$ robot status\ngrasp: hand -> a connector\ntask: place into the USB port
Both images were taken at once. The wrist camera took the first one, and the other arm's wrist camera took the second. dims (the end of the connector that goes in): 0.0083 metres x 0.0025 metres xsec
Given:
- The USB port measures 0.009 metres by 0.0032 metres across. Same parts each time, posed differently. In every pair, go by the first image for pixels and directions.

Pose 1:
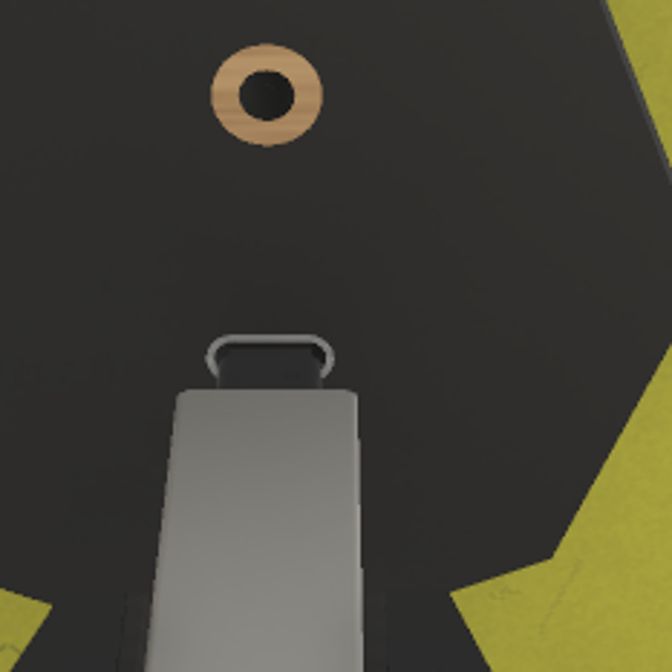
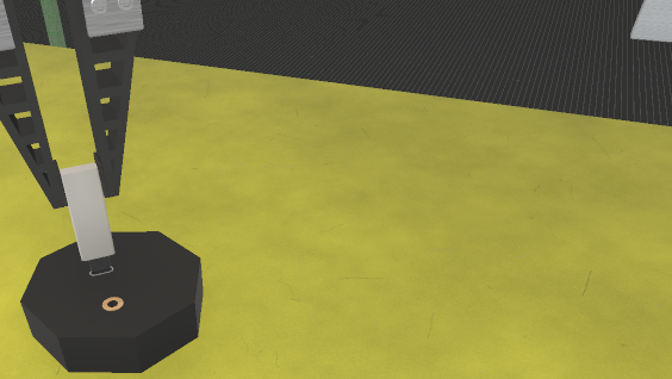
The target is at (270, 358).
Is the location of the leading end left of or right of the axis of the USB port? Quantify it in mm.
0.0 mm

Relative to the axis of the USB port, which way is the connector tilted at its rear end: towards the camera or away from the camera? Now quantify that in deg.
0°

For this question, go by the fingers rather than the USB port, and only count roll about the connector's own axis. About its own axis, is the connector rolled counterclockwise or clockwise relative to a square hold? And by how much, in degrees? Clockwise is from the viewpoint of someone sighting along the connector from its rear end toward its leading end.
0°

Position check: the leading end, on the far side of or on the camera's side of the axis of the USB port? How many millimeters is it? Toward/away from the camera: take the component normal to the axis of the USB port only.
0.0 mm

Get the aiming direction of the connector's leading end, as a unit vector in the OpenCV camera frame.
[0.00, -0.41, 0.91]

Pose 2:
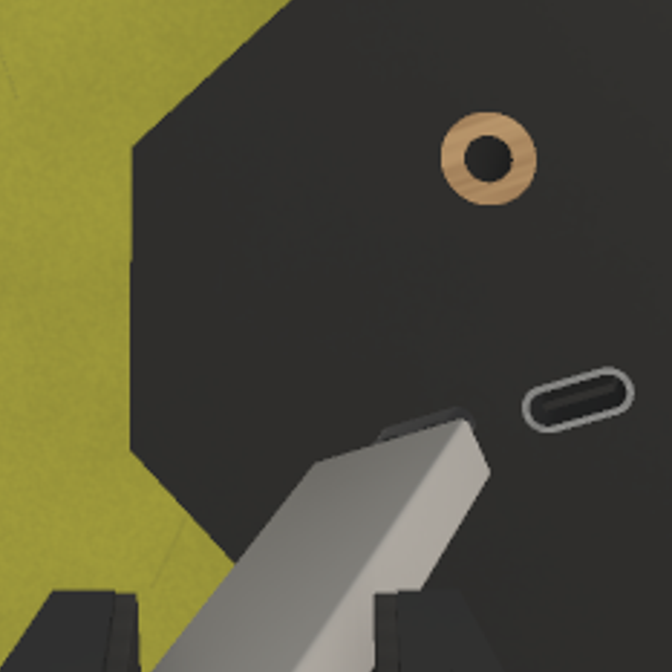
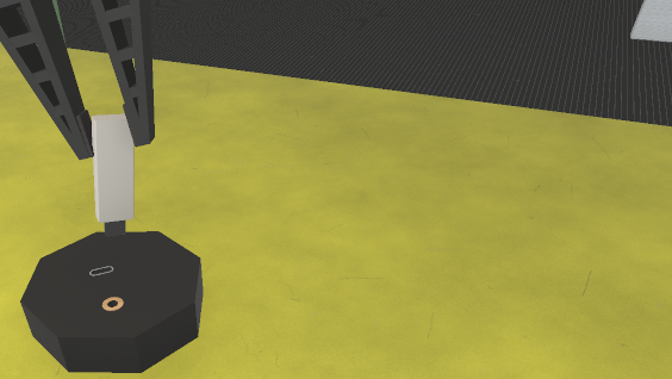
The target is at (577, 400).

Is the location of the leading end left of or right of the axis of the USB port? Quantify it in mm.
Left, 11.1 mm

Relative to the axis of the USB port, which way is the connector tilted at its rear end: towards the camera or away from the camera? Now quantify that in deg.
Away, 6°

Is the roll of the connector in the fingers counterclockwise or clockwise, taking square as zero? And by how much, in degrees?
Counterclockwise, 25°

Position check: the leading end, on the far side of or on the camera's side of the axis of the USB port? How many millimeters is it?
Camera's side, 1.7 mm

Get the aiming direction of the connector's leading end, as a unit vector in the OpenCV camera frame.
[0.33, -0.26, 0.91]

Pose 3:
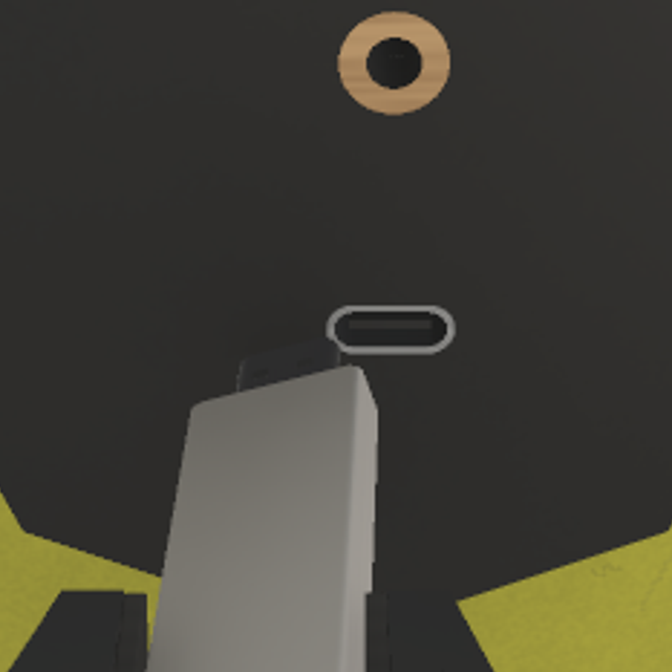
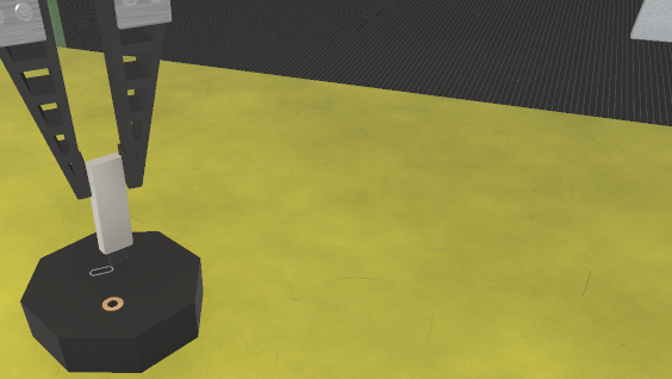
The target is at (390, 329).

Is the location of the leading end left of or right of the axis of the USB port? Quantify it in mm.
Left, 8.1 mm

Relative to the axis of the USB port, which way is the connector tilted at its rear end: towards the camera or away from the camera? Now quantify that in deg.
Away, 1°

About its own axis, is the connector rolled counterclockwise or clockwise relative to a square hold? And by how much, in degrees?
Counterclockwise, 18°

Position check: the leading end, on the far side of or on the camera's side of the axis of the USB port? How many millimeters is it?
Far side, 1.6 mm

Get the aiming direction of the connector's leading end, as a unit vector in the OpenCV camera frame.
[0.04, -0.43, 0.90]

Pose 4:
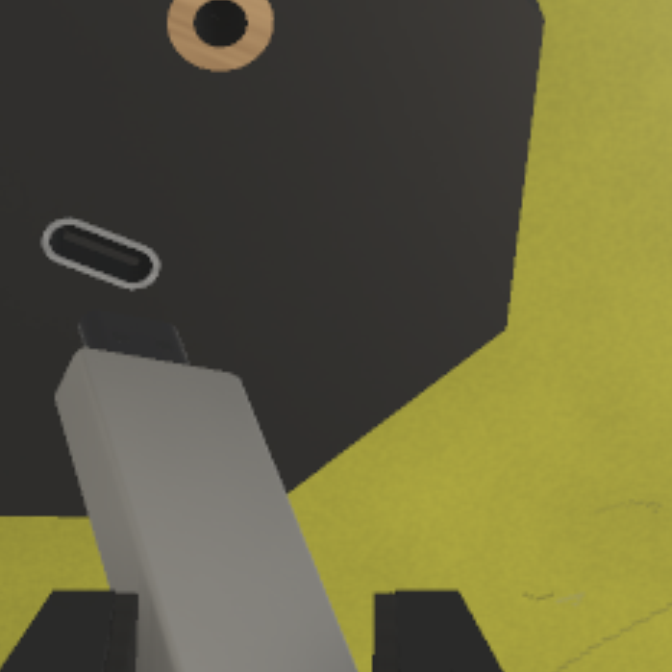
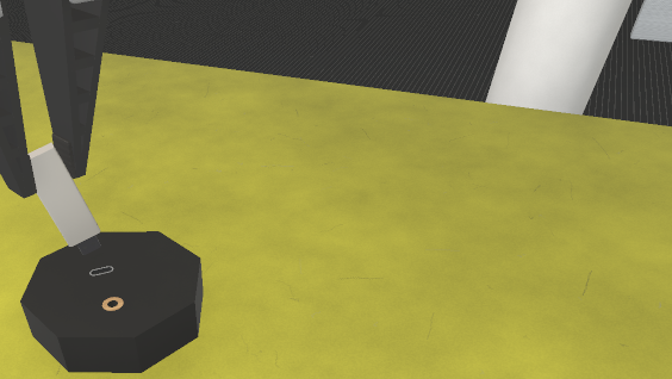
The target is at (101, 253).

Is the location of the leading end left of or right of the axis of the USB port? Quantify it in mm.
Right, 2.4 mm

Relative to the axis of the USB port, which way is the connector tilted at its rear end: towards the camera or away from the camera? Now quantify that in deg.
Away, 5°

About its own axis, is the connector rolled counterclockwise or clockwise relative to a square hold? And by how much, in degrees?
Clockwise, 25°

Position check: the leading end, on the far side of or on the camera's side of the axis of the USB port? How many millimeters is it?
Camera's side, 0.6 mm

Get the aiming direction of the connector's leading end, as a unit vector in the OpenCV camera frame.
[-0.29, -0.51, 0.81]

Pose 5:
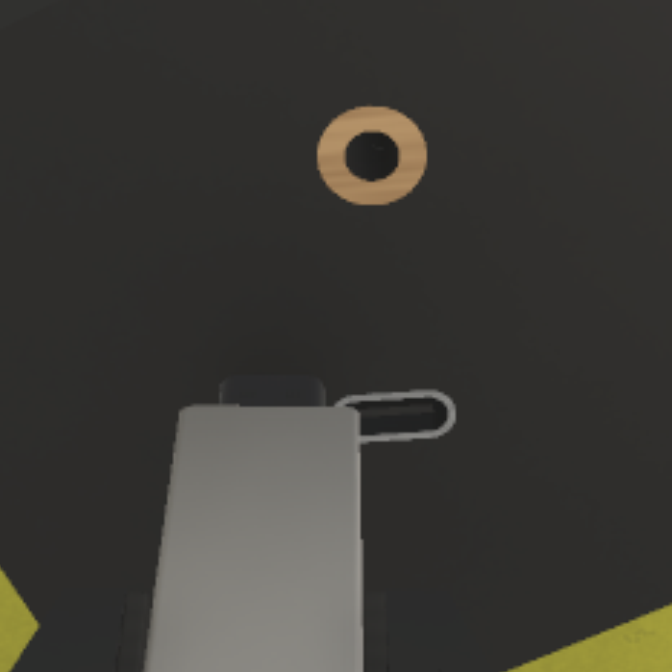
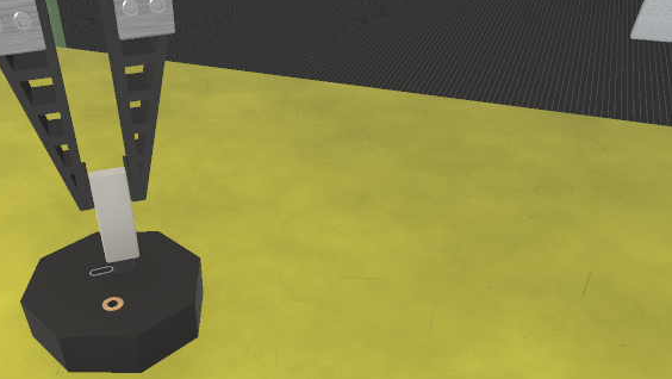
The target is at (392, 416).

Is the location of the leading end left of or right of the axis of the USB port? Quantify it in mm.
Left, 9.7 mm

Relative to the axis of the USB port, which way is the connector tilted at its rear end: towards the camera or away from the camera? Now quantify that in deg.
Towards, 2°

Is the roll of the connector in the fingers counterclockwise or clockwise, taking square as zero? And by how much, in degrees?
0°

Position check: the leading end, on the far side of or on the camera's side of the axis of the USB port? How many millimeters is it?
Camera's side, 2.8 mm

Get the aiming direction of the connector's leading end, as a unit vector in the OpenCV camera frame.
[0.00, -0.35, 0.94]

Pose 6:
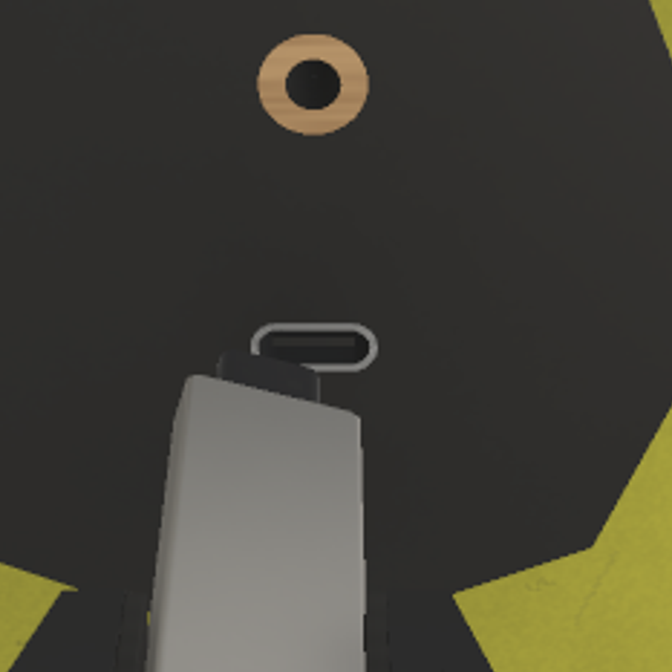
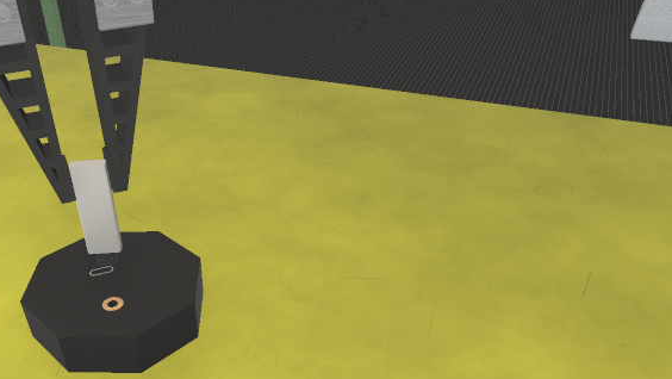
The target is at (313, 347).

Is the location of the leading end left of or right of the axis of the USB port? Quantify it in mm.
Left, 3.5 mm

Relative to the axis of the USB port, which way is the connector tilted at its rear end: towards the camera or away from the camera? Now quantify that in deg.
0°

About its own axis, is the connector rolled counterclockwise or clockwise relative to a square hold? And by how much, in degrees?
Clockwise, 16°

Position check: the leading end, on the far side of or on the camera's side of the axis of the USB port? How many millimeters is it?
Far side, 0.8 mm

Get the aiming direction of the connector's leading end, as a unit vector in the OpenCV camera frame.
[0.00, -0.40, 0.92]
